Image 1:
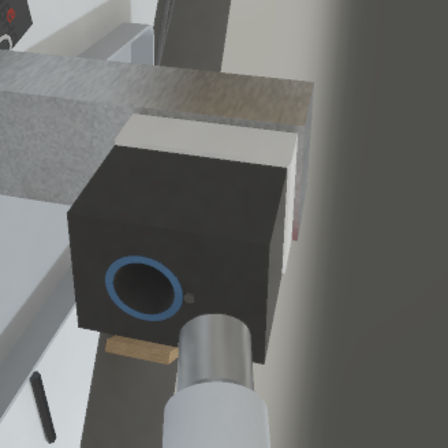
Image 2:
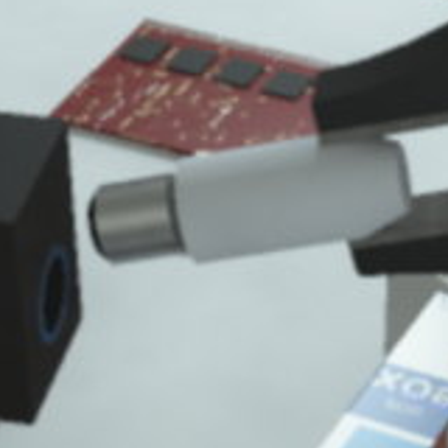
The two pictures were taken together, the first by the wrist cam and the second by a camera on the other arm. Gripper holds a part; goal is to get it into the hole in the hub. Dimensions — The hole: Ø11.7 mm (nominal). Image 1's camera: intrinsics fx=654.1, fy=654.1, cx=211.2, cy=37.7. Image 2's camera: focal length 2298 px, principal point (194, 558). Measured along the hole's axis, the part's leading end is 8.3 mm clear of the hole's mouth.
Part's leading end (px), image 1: (214, 328)
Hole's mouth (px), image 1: (143, 288)
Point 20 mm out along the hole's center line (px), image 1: (101, 382)
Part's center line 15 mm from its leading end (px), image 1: (215, 420)
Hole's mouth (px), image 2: (53, 294)
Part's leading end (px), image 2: (96, 227)
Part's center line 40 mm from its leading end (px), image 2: (371, 181)
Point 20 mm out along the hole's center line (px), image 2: (184, 311)
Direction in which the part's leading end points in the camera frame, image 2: [-0.96, 0.12, 0.27]
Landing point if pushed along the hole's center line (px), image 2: (41, 220)
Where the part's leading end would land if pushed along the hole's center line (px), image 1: (225, 291)
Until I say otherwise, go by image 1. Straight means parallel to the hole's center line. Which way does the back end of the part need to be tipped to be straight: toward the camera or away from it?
The back end needs to be tipped toward the camera.
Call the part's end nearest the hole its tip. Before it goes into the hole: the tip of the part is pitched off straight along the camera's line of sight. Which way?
Toward the lens
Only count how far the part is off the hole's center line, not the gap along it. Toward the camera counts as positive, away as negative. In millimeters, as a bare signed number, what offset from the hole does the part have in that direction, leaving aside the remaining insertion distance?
6.9
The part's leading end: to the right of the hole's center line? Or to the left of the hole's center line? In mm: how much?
Right, 13.7 mm
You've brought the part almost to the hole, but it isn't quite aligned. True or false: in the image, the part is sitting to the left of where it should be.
False
